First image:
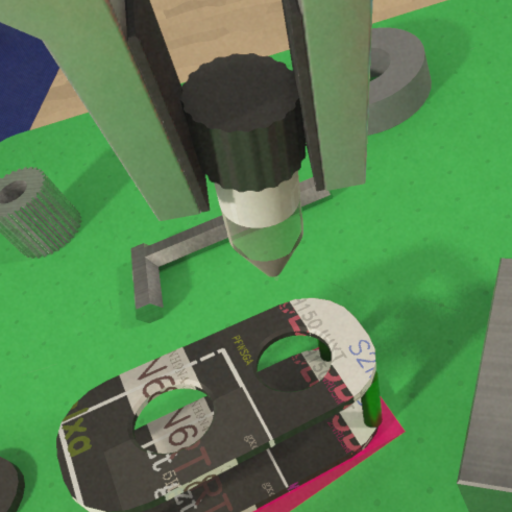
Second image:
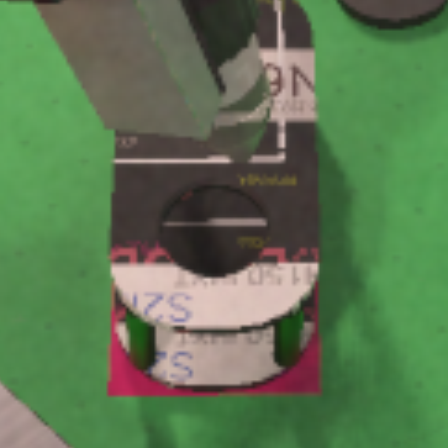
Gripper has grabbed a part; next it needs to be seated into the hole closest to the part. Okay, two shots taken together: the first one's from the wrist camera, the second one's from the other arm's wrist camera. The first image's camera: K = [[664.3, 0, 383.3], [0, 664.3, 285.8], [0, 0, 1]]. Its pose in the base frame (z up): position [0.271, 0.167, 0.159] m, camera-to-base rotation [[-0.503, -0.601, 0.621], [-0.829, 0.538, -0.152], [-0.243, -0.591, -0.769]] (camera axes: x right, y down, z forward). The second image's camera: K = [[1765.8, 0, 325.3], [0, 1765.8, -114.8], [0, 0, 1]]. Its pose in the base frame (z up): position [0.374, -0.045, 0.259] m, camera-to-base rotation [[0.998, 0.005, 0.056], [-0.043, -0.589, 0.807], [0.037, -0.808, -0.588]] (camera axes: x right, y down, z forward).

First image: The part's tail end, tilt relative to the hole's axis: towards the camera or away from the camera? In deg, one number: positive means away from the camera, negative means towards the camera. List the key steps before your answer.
If it were straight, the part would be seen about 47° from end-on
It's seen about 36° from end-on
Its tail end leans 47 - 36 = 11° towards the camera, so its tip points away from the camera
=> -11
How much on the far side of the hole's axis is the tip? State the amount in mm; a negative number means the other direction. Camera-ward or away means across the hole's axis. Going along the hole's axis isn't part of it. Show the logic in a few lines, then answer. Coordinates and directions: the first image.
The first image: tip at (273, 270), hole at (293, 358)
The second image: tip at (241, 153), hole at (214, 227)
Let g be the gap along the axis, d the offset away from the first image's camera, and s the offset to the right in the first image
s ≈ 0.1 mm
In the first image it looks 20.0 mm out along the axis: 0.63 g + 0.77 d = 20.0
In the second image it looks 4.4 mm across the axis (right is positive): 0.97 d - 0.26 s = 4.4
Solving: g = 26.2 mm, d = 4.6 mm
=> +4.6
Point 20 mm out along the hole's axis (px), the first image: (280, 302)
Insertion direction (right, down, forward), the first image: [0.05, 0.70, 0.72]
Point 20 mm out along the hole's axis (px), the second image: (214, 166)
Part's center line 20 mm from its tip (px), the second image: (217, 83)
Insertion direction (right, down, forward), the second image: [-0.05, 0.66, 0.75]
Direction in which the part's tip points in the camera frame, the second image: [0.15, 0.66, 0.74]
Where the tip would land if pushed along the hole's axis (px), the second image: (240, 234)
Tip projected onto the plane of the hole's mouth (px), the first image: (290, 344)
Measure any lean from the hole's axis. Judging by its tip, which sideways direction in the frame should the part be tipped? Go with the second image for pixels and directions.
Left
